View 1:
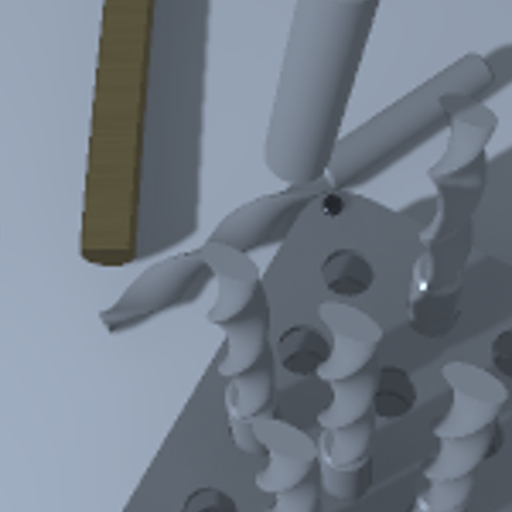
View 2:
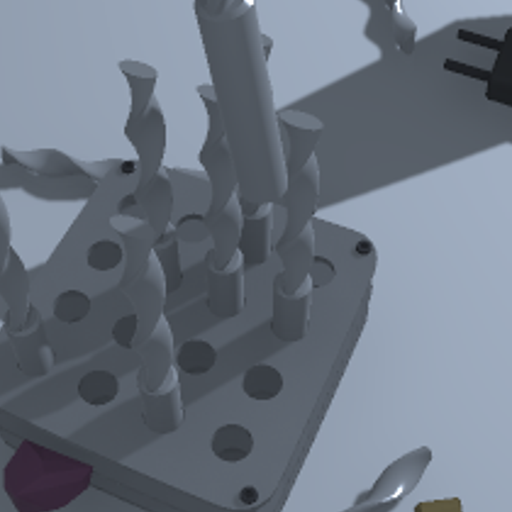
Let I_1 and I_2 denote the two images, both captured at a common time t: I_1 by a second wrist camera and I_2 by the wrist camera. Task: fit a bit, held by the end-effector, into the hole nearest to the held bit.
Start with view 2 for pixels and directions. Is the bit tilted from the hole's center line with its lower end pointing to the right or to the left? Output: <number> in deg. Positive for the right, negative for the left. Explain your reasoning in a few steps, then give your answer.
Lower end at x=264, y=187
30 mm back along its center line: x=242, y=85
If it were straight, that would be at x=264, y=83
The difference has a component of 22.8 px to the left
At about 5.51 px/mm, that's 22.8 / 5.51 = 4.1 mm
Its upper end leans asin(4.1 / 30) = 8° that way, so its lower end points to the right
So: 8
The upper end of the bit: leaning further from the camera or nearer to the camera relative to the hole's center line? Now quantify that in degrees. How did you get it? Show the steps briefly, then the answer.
If it were straight, the bit would be seen about 39° from end-on
It's seen about 39° from end-on
Its upper end leans 39 - 39 = 0°
So: 0 degrees
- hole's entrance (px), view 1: x=303, y=349
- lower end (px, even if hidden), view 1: x=296, y=157
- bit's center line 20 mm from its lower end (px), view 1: x=313, y=92
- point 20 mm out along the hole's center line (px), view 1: x=302, y=314
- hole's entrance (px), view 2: x=262, y=382
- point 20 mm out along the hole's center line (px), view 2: x=262, y=346
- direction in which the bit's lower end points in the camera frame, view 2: [0.17, 0.72, 0.68]
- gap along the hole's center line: 85.8 mm
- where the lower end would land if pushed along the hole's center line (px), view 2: x=261, y=382
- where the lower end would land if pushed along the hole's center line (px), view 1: x=305, y=349
